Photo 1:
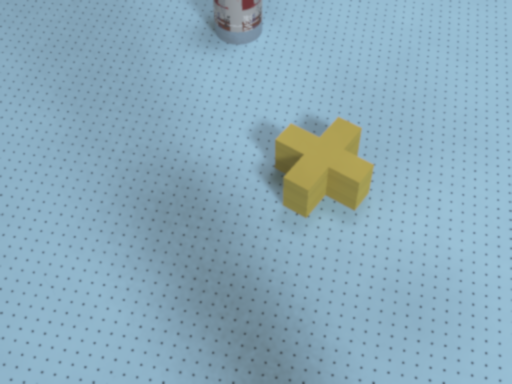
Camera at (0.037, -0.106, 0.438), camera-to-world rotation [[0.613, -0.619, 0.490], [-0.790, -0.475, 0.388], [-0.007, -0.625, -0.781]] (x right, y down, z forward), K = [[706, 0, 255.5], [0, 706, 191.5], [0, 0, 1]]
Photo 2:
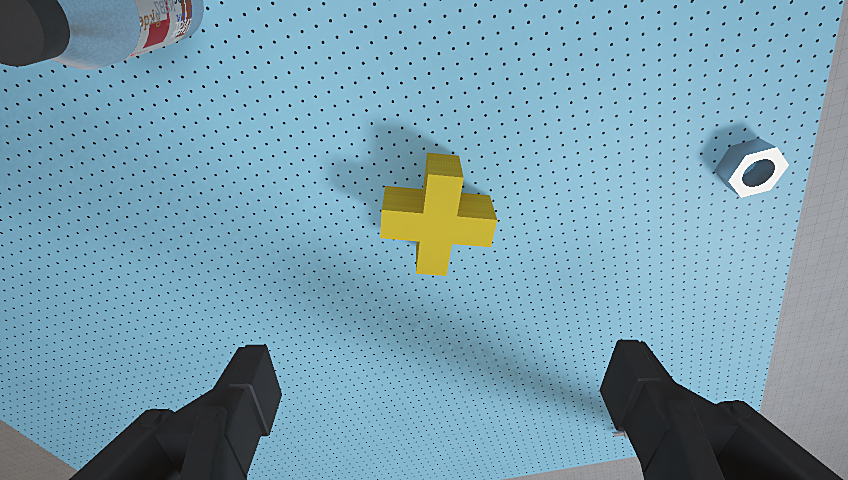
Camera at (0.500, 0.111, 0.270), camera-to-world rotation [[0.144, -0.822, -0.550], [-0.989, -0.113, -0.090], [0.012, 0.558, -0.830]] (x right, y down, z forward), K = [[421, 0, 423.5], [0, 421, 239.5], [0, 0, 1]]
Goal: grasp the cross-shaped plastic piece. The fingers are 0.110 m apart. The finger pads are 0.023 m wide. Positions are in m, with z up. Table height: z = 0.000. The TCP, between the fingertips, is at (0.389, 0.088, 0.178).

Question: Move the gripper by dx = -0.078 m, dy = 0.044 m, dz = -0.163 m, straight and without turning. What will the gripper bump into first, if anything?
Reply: The cross-shaped plastic piece

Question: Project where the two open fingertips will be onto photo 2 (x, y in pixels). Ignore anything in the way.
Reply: (282, 254) and (430, 253)

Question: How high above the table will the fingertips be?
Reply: 0.015 m
